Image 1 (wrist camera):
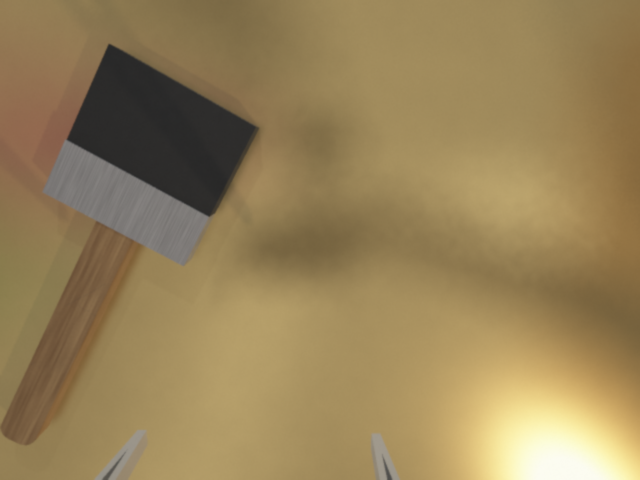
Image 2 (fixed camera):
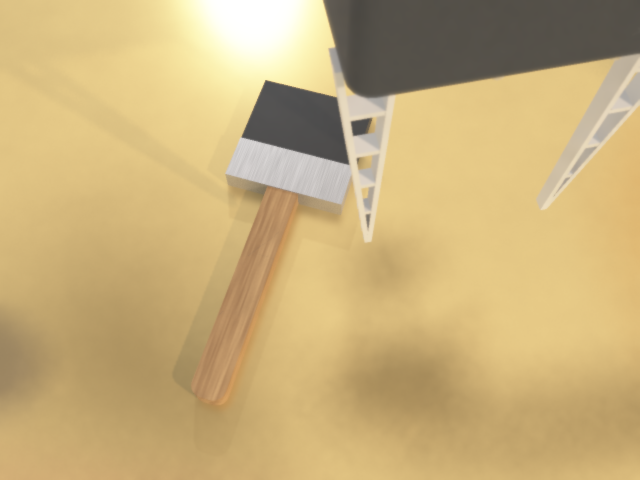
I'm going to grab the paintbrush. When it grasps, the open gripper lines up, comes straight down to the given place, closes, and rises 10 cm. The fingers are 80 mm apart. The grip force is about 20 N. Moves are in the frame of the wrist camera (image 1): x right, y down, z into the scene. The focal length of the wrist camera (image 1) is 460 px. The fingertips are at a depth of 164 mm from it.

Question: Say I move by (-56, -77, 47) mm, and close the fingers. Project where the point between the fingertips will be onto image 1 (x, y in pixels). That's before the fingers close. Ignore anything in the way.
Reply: (150, 226)

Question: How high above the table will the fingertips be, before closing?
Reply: 8 mm

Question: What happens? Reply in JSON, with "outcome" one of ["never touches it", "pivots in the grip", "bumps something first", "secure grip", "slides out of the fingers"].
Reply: {"outcome": "secure grip"}

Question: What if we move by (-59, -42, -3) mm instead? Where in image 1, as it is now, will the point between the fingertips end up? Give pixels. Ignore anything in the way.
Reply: (90, 322)

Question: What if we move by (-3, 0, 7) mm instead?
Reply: (253, 430)

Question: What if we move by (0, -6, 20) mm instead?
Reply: (265, 402)

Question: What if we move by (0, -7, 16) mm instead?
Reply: (264, 404)
